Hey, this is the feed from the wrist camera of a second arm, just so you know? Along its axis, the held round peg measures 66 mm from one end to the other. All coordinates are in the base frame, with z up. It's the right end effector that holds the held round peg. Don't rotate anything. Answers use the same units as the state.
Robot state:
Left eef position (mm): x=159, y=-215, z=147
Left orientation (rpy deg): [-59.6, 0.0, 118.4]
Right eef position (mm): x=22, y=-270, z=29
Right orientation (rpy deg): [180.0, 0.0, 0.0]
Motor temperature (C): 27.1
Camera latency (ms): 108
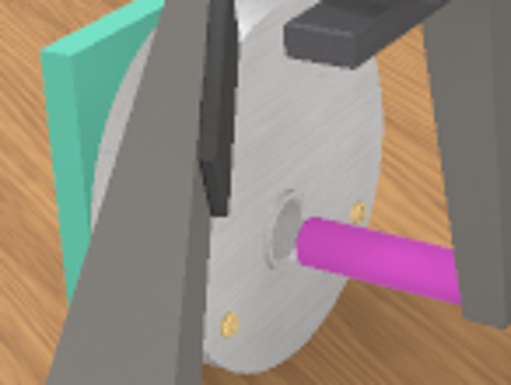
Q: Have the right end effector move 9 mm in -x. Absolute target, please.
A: x=13, y=-270, z=29
